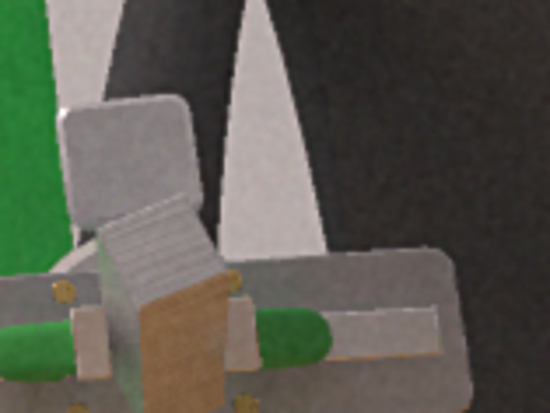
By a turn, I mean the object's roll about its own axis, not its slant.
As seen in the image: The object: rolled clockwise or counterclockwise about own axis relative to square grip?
counterclockwise
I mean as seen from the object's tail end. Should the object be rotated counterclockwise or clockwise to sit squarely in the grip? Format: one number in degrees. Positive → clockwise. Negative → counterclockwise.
-20
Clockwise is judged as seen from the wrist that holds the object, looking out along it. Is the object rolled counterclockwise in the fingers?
no
